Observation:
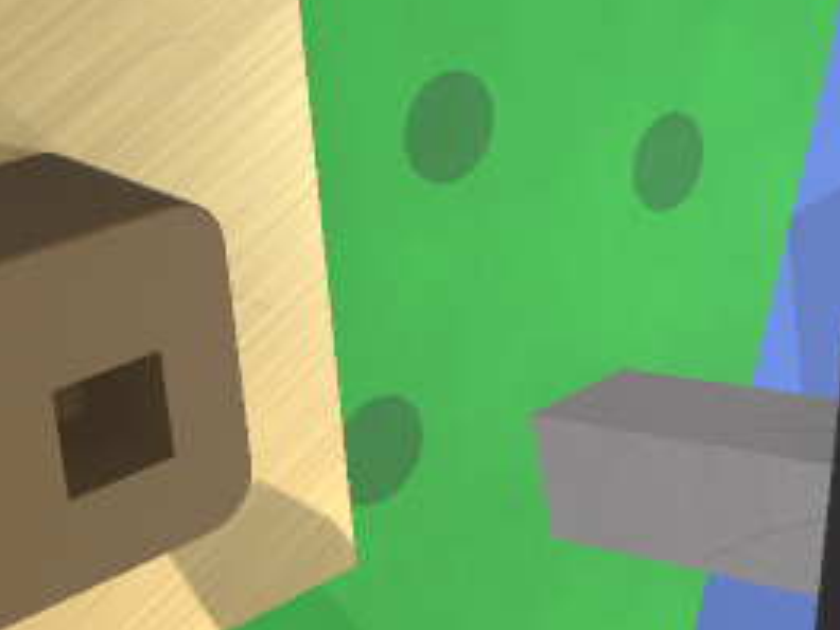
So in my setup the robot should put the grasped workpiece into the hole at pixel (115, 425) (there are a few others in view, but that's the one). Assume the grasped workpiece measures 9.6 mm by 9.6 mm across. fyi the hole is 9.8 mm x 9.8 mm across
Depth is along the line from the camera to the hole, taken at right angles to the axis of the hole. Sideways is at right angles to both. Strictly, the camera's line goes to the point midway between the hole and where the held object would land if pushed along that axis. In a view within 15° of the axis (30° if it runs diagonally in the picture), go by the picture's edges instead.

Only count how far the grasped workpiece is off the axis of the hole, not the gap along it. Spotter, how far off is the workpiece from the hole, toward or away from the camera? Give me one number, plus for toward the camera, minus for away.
-7 mm
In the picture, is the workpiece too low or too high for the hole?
It's too high in the picture.
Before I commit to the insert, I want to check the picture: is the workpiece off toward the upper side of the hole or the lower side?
It's off toward the upper side in the picture.
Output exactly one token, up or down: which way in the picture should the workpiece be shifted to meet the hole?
down
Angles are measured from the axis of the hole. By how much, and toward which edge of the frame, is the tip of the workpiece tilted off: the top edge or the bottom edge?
8° toward the bottom edge
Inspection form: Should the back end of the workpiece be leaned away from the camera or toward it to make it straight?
The back end should be leaned 6° away from the camera.
